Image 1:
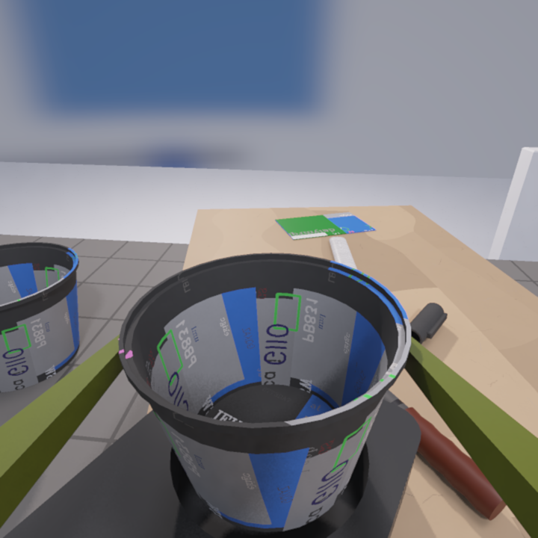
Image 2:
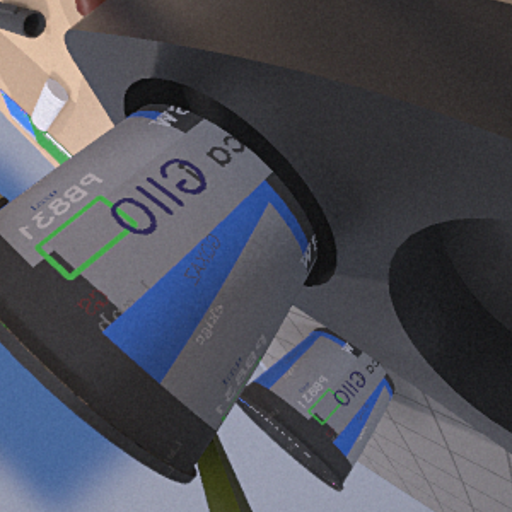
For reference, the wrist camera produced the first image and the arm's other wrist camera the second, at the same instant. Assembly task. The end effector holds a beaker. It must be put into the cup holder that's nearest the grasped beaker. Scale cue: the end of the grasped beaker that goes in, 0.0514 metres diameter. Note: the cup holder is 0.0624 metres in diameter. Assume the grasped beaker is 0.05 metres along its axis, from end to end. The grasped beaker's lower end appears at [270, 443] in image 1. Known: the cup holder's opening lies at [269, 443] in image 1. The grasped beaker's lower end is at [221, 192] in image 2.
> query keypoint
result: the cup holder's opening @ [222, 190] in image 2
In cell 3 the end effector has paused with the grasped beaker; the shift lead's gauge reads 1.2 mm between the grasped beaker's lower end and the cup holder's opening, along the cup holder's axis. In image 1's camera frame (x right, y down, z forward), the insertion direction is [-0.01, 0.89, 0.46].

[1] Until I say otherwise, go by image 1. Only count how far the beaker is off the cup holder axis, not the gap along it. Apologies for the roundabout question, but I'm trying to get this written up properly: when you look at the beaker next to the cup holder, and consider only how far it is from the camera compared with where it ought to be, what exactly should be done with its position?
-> Move it farther from the camera

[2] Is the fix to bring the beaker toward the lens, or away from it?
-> Away from the lens, 1.2 mm.

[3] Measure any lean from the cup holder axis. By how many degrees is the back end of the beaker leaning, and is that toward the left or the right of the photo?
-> 2°, toward the left.
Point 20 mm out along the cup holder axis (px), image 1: [270, 397]
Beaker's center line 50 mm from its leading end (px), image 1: [264, 312]
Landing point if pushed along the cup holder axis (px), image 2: [224, 189]
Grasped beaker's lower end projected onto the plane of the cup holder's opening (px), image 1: [270, 446]

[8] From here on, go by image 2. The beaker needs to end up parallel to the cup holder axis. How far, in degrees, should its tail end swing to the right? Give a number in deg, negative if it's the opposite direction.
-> -2

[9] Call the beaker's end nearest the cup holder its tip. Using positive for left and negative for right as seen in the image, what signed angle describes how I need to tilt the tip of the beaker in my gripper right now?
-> -2°
